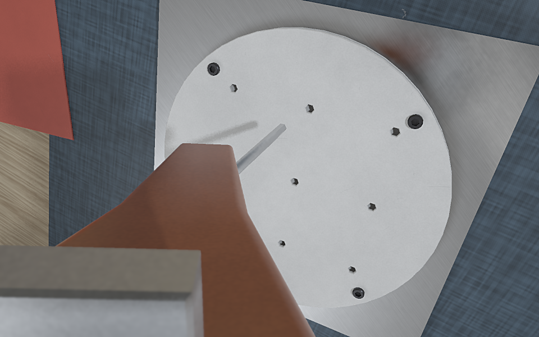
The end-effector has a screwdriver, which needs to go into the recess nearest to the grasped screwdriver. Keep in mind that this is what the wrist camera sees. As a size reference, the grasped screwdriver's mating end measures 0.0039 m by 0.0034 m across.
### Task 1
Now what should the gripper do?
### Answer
Swing the screwdriver's back end 3° toward the top of the picture, pivoting on its tip. Twist it 5° clockwise, as seen from its back end. Move the screwdriver 2.9 mm to the right and 1.1 mm toward the top of the picture. Then push it straight in.
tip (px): x=282, y=127
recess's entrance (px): x=309, y=109
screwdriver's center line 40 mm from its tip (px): x=242, y=164
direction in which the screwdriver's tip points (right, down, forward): [0.39, -0.41, 0.82]
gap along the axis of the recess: 30.8 mm
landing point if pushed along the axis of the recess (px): x=303, y=110
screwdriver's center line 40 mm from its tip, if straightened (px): x=243, y=158
